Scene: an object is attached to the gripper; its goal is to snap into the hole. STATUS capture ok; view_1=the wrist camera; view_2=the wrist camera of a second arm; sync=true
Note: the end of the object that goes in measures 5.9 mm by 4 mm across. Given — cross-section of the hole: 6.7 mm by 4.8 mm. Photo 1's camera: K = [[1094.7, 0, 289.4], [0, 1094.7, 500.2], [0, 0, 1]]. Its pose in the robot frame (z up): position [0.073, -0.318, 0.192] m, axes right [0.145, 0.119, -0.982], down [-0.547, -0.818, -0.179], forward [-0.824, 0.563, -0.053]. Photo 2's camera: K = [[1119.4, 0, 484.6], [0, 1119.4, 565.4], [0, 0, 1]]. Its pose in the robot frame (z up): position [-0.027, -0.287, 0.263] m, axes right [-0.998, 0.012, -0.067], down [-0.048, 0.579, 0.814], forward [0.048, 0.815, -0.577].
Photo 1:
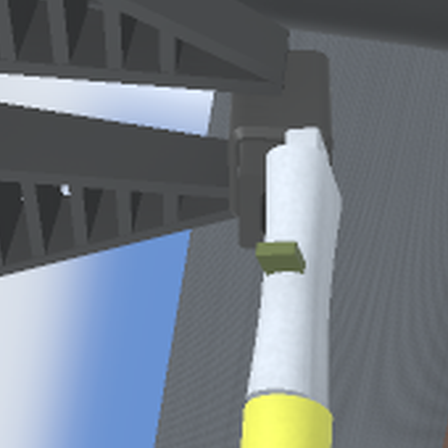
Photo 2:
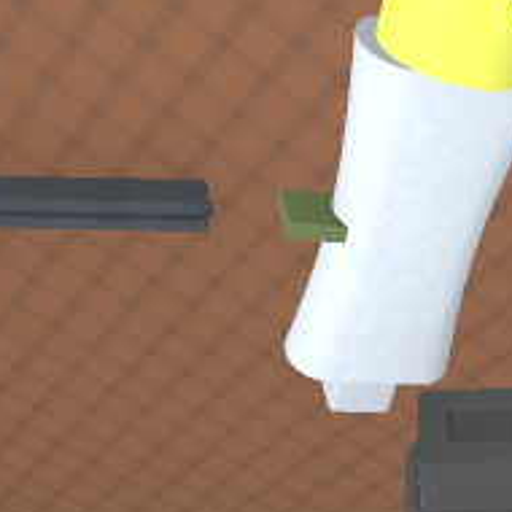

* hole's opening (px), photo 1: (279, 213)
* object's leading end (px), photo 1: (307, 142)
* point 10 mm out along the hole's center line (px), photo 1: (278, 270)
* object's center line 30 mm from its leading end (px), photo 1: (291, 381)
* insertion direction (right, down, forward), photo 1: [0.00, -0.83, 0.55]
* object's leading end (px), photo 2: (354, 397)
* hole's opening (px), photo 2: (483, 423)
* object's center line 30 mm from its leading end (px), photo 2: (442, 103)
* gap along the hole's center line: 1 mm
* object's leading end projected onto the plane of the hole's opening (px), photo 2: (356, 406)
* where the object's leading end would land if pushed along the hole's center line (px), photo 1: (307, 136)
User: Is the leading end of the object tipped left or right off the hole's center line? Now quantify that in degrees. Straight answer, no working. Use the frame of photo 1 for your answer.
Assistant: right, 4 degrees
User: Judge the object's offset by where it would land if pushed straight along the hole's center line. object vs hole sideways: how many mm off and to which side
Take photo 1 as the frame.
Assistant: 3 mm, right
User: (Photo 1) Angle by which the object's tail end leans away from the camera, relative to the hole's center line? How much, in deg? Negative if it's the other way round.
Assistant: 17
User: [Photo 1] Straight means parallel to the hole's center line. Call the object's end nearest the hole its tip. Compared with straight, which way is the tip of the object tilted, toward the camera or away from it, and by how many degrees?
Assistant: Toward the camera, 17°
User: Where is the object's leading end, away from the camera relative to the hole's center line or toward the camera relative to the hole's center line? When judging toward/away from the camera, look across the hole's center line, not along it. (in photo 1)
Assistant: toward
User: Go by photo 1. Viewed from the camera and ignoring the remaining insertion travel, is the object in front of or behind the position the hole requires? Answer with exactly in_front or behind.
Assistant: in_front
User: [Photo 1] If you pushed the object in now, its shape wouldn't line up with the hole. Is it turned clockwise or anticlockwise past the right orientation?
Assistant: It's turned anticlockwise past it.
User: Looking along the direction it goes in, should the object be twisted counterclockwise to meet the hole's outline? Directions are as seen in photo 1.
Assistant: No.
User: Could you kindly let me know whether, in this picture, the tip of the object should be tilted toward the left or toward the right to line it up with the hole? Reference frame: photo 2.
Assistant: The tip should be tilted toward the right.
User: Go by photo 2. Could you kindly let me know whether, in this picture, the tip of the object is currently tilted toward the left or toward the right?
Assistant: The tip is tilted toward the left.
